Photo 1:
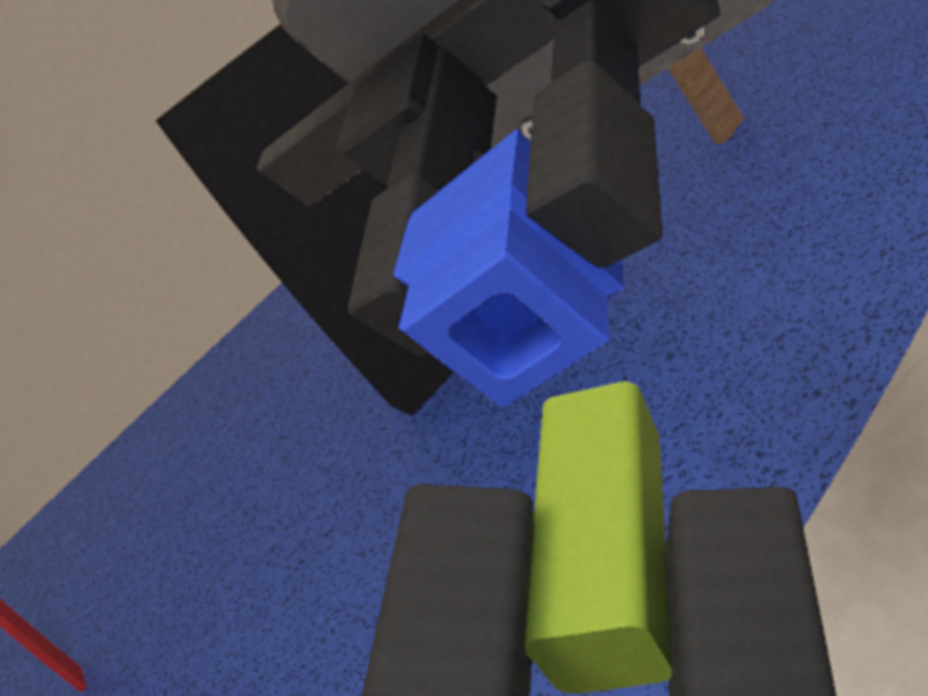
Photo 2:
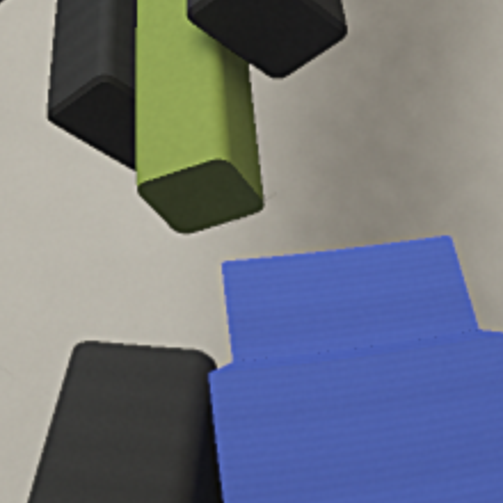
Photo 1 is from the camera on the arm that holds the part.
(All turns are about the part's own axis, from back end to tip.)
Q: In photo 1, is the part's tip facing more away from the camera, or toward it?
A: Away

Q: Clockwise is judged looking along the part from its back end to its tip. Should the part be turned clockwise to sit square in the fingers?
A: Yes
